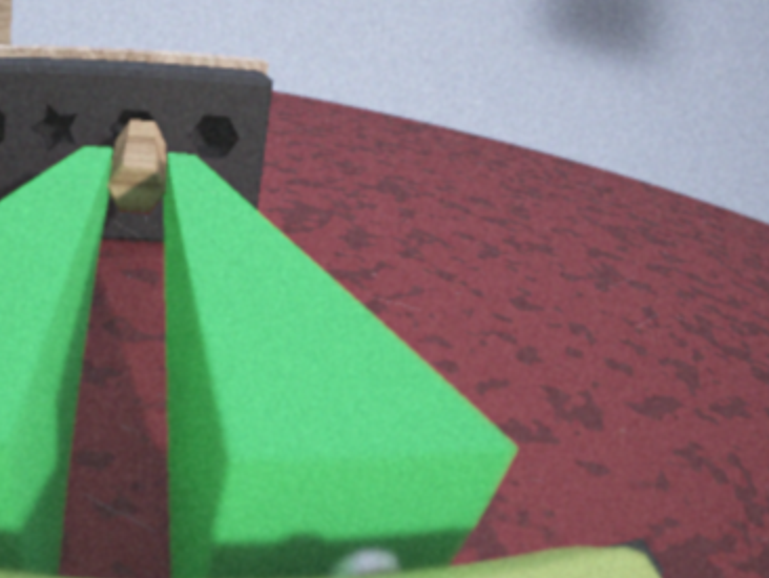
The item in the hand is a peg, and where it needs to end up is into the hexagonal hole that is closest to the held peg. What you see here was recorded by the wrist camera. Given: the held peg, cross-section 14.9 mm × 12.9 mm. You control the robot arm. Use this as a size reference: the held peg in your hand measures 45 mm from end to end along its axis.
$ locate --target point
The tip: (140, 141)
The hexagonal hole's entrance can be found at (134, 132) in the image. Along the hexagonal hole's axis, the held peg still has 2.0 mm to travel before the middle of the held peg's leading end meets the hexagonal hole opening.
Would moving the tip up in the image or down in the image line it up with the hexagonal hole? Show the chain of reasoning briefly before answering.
Tip at (140, 141), hexagonal hole at (134, 132)
Gap along the axis ≈ 2.0 mm
Pushed straight in, it lands at (140, 139)
Its miss has a component of 7.6 px down in the image
Scale that way ≈ 3.1 px/mm
Offset = 7.6 / 3.1 = 2.5 mm
Answer: Up
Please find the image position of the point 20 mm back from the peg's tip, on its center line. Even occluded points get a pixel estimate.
(139, 159)
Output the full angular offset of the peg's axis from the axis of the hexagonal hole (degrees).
1
